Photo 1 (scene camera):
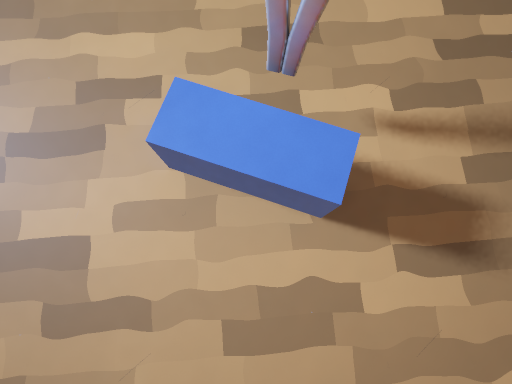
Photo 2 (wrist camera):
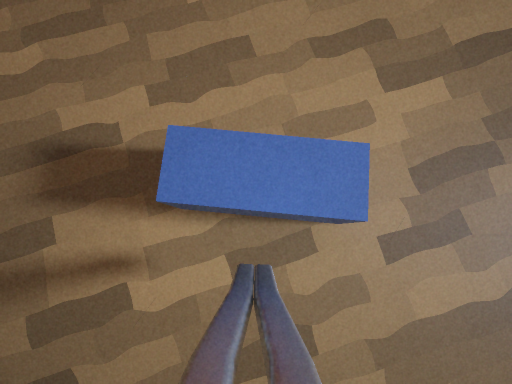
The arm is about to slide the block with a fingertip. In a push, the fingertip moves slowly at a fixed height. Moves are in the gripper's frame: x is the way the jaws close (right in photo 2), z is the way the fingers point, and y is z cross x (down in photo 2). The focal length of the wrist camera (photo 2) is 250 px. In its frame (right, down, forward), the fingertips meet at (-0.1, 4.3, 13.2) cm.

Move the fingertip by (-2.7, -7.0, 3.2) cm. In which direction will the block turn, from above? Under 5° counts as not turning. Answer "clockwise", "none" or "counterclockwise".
clockwise

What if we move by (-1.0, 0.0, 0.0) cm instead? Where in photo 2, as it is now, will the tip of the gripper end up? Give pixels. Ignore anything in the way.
(235, 272)

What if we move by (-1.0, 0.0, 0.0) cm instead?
(235, 272)
